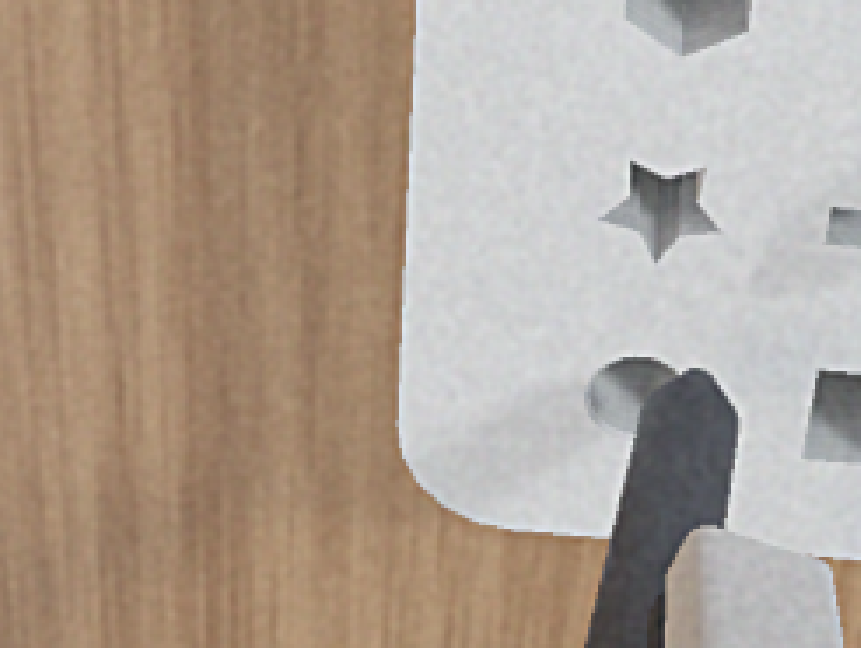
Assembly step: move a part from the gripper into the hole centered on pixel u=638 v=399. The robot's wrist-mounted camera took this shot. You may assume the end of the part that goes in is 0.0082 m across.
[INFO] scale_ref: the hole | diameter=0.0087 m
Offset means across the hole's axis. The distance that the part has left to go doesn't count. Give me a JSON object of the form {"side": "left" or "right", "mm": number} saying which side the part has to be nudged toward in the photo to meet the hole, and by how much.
{"side": "left", "mm": 5.1}
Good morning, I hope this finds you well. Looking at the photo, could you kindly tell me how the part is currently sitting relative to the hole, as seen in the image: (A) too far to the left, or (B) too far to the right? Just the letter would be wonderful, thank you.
B
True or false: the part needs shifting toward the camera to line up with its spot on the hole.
False
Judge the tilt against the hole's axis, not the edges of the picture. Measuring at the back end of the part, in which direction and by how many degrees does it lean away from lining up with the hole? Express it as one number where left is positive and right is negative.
+7°
